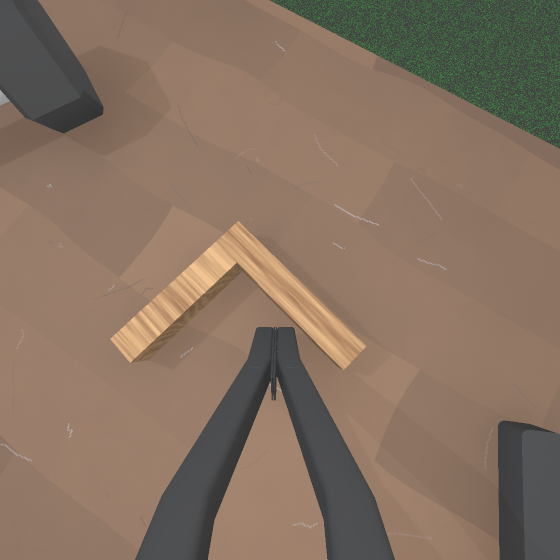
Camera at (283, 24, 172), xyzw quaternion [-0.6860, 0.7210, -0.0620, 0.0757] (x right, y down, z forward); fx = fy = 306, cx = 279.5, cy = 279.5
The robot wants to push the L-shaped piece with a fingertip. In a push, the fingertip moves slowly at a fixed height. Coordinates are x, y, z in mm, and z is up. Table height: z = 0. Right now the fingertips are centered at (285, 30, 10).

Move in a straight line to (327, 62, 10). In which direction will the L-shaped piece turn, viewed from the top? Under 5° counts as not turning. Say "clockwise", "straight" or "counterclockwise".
straight

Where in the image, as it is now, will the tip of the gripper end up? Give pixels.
(213, 261)

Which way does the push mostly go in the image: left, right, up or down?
up
